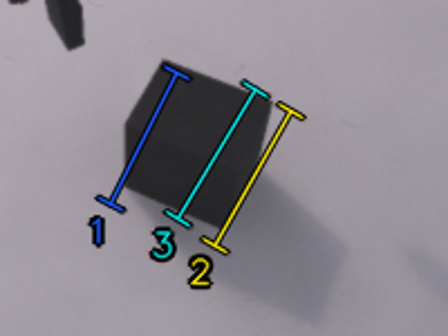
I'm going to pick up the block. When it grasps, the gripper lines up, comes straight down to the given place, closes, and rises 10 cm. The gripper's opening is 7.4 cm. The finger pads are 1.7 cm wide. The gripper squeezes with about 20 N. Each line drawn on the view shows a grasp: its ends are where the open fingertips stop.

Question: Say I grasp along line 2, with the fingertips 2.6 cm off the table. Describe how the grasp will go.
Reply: It's held firmly, and lifts cleanly.
